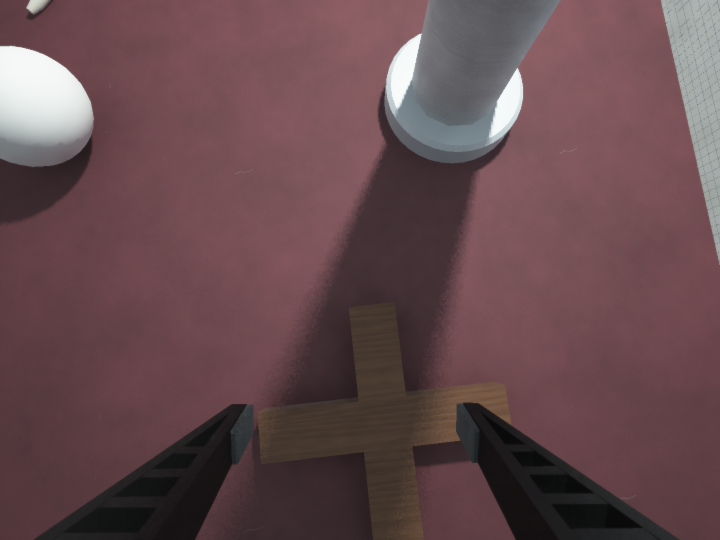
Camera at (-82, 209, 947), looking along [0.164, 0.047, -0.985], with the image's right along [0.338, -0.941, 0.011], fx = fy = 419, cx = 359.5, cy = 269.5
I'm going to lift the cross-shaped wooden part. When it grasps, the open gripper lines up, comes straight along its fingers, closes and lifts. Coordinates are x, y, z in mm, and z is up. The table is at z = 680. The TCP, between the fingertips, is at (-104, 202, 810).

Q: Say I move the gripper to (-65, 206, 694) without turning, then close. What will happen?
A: It's held firmly, and lifts cleanly.
